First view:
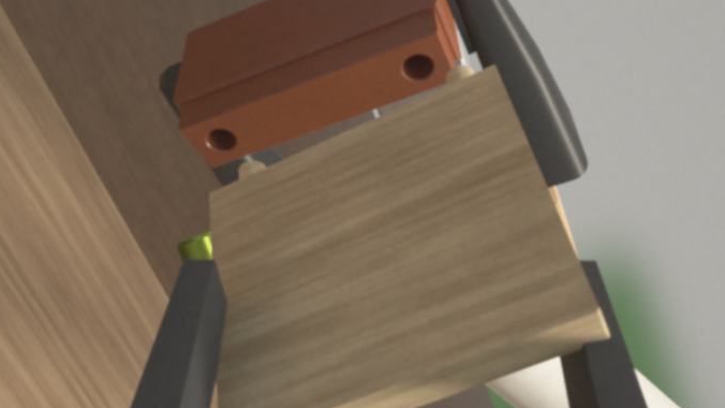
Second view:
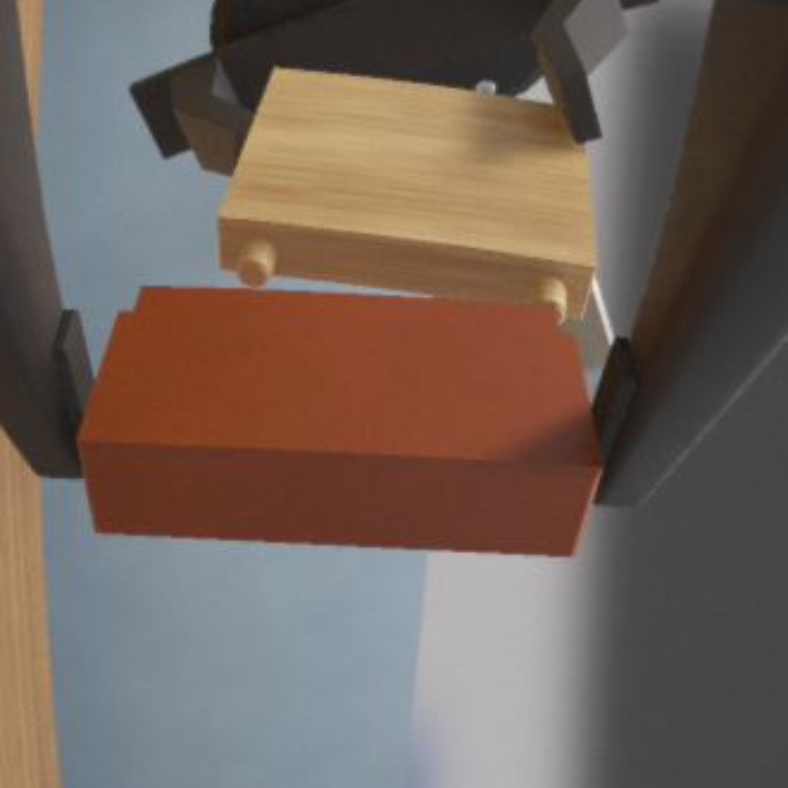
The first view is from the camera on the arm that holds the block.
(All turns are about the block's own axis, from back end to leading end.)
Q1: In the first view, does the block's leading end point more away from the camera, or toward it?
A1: away
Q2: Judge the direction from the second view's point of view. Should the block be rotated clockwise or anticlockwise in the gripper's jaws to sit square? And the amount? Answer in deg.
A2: 23.4° anticlockwise
